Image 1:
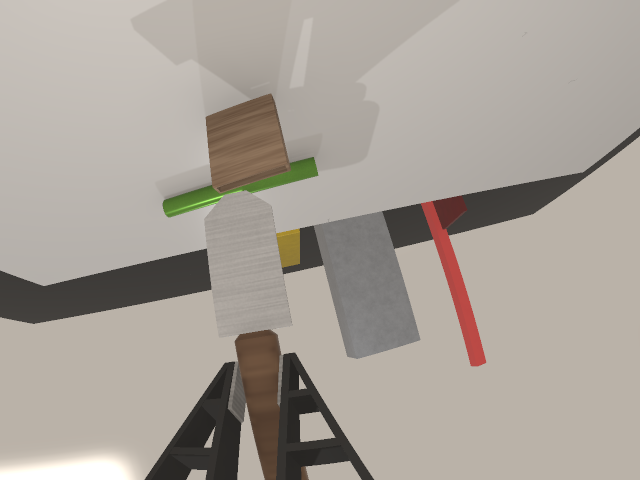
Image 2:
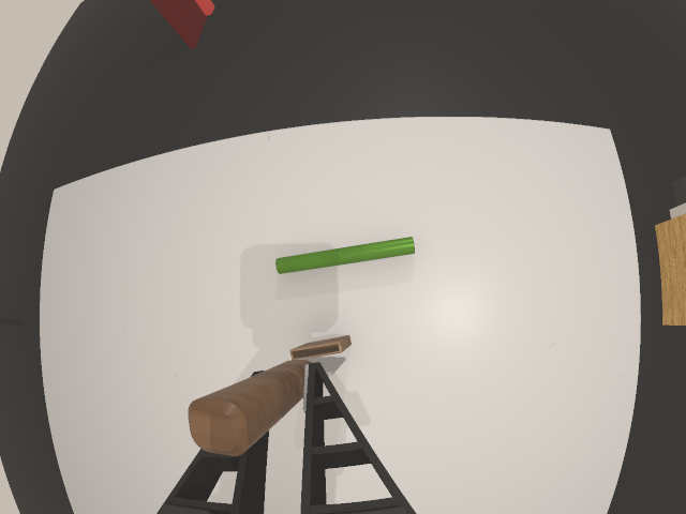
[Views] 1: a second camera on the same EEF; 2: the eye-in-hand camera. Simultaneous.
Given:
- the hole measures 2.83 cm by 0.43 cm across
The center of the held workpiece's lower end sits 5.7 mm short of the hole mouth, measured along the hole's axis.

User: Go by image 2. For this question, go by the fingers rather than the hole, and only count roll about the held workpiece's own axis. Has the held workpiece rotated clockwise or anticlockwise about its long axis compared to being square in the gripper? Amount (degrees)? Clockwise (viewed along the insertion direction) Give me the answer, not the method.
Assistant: clockwise, 8°
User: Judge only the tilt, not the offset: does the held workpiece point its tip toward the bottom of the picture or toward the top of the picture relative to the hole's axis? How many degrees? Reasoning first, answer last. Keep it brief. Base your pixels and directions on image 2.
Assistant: Tip at (324, 357)
50 mm back along its center line: (300, 373)
If it were straight, that would be at (295, 377)
The difference has a component of 3.8 px toward the top of the picture
At about 2.37 px/mm, that's 3.8 / 2.37 = 1.6 mm
Its tail end leans asin(1.6 / 50) = 2° that way, so its tip points toward the bottom of the picture
Final answer: down, 2°
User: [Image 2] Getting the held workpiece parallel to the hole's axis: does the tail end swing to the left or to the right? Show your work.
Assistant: Tip at (324, 357)
50 mm back along its center line: (300, 373)
If it were straight, that would be at (295, 377)
The difference has a component of 5.1 px to the right
At about 2.37 px/mm, that's 5.1 / 2.37 = 2.2 mm
Its tail end leans asin(2.2 / 50) = 3° that way, so its tip points to the left
Final answer: left
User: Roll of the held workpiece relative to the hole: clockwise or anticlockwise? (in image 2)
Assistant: clockwise
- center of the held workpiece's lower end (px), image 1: (235, 193)
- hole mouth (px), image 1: (251, 179)
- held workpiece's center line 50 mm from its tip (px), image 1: (254, 328)
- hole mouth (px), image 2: (315, 351)
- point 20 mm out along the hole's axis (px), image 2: (305, 357)
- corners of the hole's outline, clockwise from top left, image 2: (291, 351), (337, 343), (339, 350), (293, 358)
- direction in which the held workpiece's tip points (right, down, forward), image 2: [0.13, 0.18, 0.97]
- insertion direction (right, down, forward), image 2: [0.18, 0.15, 0.97]
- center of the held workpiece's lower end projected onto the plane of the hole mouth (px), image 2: (326, 355)
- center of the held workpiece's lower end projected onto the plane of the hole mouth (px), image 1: (233, 179)
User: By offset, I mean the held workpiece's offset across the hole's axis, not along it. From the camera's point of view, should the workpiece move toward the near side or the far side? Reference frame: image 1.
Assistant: Toward the far side.
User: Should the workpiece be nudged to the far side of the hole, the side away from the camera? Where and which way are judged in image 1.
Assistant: Yes
